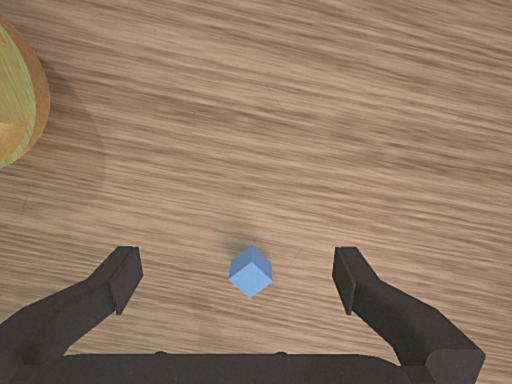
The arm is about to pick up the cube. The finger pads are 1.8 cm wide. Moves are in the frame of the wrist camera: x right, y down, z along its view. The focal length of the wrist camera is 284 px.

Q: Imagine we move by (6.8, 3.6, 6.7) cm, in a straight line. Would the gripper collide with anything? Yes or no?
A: Yes

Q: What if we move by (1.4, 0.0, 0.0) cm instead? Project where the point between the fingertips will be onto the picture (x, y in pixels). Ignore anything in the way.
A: (264, 261)

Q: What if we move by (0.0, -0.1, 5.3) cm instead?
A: (242, 241)

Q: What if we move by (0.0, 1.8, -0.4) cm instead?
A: (236, 299)
